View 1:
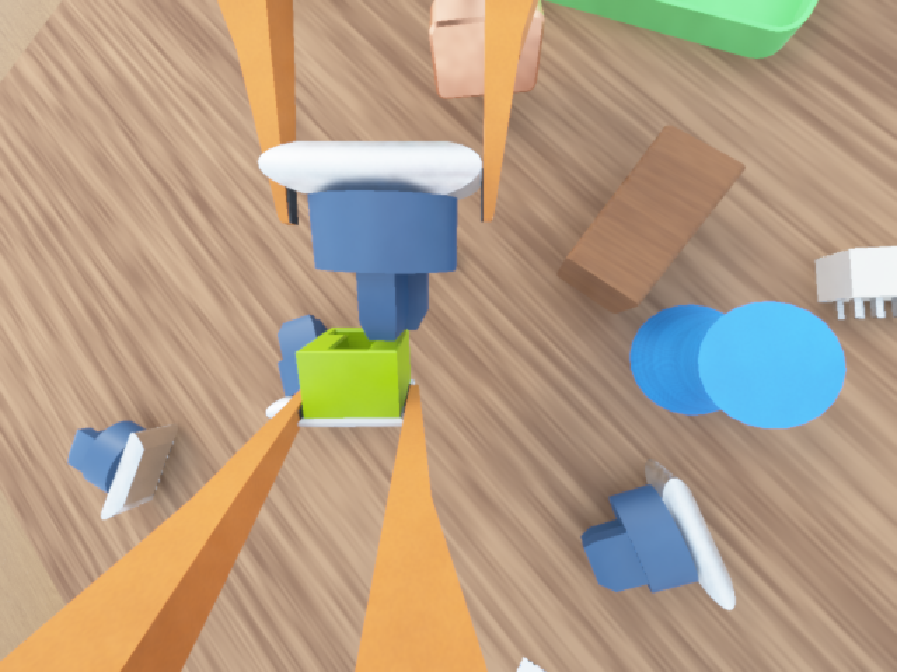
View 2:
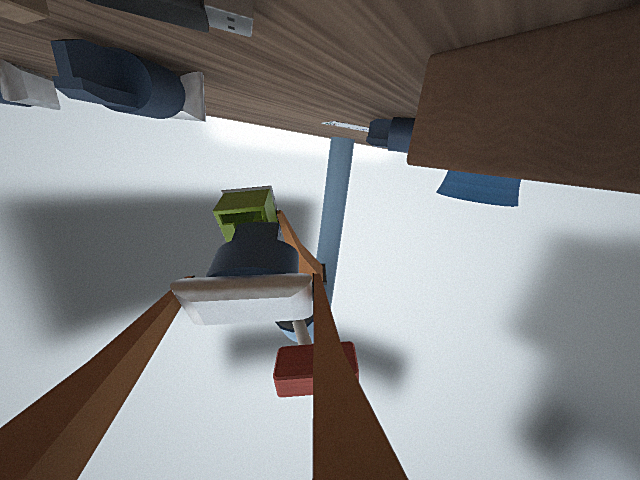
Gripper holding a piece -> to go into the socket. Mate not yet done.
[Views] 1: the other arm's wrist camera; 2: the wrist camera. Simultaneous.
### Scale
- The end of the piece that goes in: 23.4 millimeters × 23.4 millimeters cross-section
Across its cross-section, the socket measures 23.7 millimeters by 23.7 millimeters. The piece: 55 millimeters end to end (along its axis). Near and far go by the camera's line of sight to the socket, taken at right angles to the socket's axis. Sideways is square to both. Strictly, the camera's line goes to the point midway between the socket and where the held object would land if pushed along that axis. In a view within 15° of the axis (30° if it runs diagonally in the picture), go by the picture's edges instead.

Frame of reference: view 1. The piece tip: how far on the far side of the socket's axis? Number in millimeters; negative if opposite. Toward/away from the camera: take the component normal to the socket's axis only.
-4.8
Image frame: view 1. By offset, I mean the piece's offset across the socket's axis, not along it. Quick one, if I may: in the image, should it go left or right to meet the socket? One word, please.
left
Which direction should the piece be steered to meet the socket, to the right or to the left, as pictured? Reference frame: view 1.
It should be steered to the left.
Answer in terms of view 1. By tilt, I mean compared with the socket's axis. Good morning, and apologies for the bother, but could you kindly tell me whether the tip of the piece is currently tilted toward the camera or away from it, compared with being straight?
Away
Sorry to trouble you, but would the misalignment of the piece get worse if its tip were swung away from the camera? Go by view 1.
Yes
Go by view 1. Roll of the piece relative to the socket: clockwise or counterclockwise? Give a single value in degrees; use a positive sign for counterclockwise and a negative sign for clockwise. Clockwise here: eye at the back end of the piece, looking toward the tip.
-5
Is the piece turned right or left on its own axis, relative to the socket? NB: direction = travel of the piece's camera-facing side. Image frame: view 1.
Left
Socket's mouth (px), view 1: (359, 337)
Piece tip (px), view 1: (389, 332)
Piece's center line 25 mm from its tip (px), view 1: (386, 256)
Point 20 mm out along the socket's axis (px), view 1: (354, 279)
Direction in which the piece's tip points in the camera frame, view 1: [-0.02, 0.96, 0.28]
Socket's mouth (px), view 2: (245, 229)
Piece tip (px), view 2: (263, 233)
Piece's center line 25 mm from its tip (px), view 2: (256, 262)
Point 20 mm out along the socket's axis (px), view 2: (237, 251)
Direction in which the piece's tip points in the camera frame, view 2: [-0.07, -0.64, 0.77]
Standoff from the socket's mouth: 2.4 mm
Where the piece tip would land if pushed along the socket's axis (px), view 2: (264, 231)
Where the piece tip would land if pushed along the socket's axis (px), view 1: (389, 339)
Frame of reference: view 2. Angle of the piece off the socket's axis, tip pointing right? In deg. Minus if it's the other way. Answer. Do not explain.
-1
